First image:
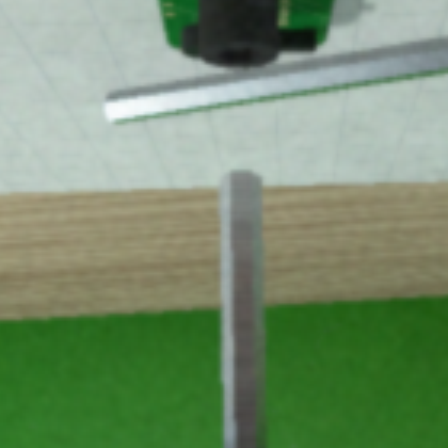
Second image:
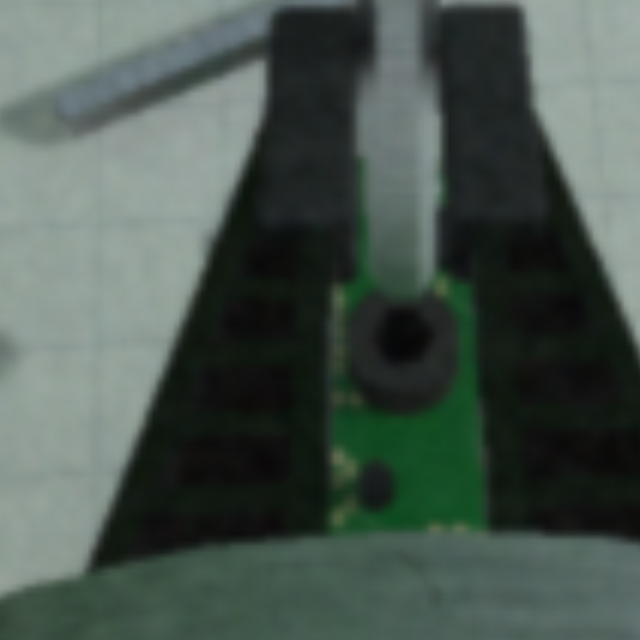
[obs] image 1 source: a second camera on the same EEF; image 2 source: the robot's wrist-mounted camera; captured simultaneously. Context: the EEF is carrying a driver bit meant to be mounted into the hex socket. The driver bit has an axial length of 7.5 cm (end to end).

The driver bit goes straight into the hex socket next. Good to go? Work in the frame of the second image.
Yes. It's lined up and straight, so guide it straight in.
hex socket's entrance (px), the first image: (239, 55)
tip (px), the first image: (240, 174)
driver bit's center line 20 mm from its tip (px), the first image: (242, 301)
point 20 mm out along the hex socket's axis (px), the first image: (241, 183)
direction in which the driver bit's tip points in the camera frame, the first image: [-0.02, -1.00, -0.02]
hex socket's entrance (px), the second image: (402, 335)
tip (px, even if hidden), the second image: (402, 273)
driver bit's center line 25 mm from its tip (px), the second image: (400, 174)
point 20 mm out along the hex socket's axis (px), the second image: (401, 269)
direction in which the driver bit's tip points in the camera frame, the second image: [0.00, 0.47, 0.88]
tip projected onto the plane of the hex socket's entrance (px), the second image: (403, 335)
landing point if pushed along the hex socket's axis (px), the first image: (238, 56)
